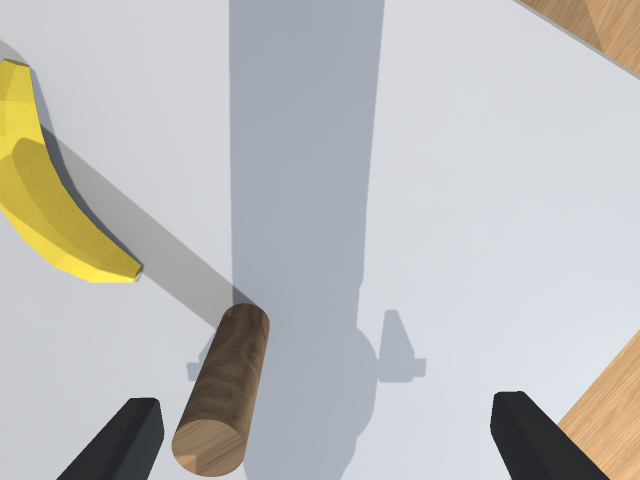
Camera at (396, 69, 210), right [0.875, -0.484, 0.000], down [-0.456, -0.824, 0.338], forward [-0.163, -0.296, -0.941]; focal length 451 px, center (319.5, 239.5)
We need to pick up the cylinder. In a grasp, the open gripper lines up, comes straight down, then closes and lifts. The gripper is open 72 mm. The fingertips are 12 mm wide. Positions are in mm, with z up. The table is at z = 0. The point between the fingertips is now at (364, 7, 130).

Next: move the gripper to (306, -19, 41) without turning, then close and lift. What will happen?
It's held firmly, and lifts cleanly.

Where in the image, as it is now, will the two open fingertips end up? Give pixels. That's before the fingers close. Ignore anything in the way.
(156, 367) and (318, 364)

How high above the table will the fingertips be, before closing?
41 mm

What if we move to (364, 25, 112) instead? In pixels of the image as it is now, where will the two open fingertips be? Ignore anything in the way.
(144, 313) and (438, 307)
